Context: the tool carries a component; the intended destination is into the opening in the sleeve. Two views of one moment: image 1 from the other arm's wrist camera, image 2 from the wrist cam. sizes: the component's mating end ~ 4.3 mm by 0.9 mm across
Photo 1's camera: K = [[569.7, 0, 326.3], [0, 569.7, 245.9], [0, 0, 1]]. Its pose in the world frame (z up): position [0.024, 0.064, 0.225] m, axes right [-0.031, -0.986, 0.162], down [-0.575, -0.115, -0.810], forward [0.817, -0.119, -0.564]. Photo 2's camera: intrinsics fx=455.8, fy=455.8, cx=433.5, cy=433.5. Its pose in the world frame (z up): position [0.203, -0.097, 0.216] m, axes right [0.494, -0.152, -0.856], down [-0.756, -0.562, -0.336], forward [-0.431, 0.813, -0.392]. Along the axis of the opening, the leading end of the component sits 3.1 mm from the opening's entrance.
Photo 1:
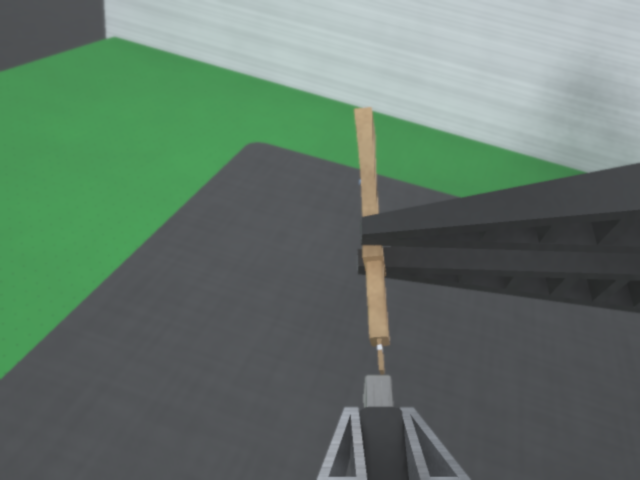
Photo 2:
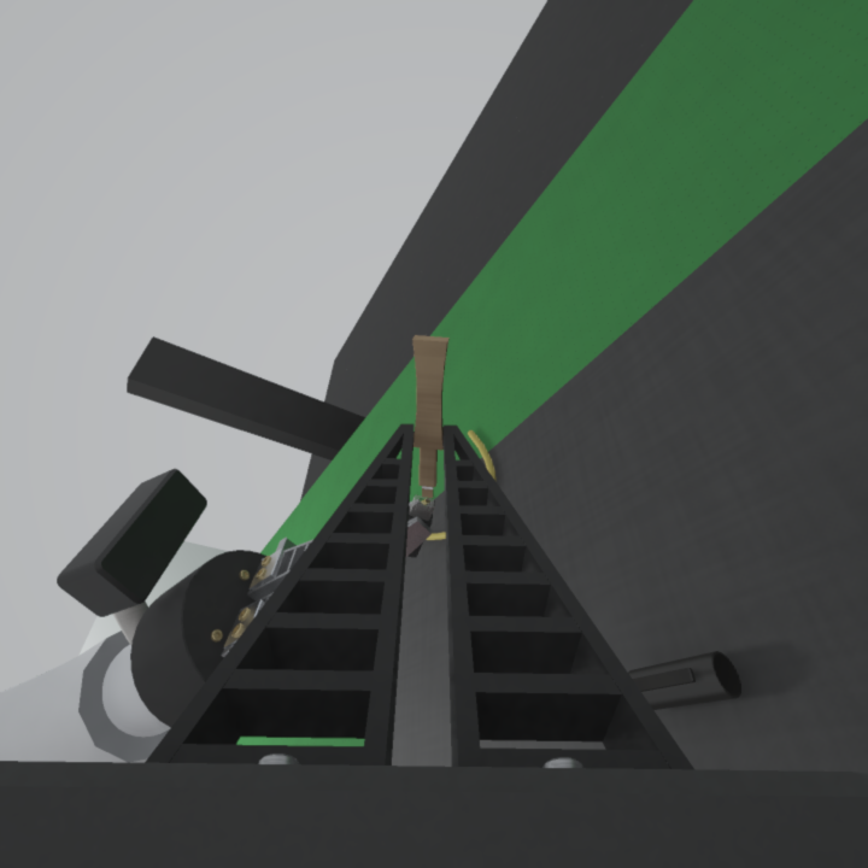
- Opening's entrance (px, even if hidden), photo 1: [376, 385]
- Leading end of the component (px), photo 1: [381, 372]
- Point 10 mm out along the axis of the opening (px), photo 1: [373, 344]
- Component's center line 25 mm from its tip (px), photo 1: [374, 262]
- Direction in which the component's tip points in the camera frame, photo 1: [0.02, 0.89, -0.45]
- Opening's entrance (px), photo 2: [425, 500]
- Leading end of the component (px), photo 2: [427, 496]
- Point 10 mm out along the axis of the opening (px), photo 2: [433, 481]
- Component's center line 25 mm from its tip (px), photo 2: [428, 442]
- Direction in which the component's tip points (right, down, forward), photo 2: [-0.02, 0.86, 0.50]
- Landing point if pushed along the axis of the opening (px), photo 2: [425, 502]
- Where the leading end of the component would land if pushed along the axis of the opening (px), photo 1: [382, 385]
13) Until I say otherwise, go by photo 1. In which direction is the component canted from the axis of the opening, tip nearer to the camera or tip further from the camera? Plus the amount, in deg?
Further, 17°
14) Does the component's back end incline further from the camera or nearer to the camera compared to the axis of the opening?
Nearer
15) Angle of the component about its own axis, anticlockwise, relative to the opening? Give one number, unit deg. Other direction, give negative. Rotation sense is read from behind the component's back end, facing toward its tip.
-9
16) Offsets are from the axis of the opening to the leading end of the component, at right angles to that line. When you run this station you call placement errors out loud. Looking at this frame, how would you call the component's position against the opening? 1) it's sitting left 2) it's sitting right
2
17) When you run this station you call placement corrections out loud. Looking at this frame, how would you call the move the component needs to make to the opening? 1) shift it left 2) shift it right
1
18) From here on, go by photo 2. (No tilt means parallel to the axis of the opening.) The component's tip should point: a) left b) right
a
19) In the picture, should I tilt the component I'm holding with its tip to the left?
Yes
